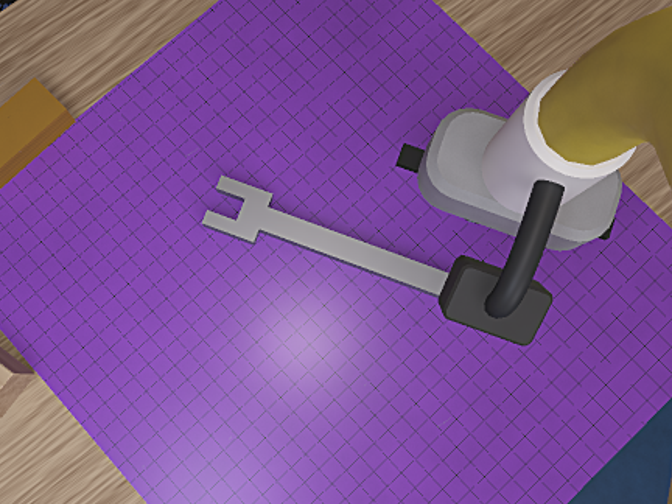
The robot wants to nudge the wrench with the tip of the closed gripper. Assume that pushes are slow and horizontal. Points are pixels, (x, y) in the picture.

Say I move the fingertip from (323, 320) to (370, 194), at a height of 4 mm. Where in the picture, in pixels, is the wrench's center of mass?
(334, 245)

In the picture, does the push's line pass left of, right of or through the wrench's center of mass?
Right of it

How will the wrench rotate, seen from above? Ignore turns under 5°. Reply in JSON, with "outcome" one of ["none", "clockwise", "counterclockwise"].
{"outcome": "counterclockwise"}
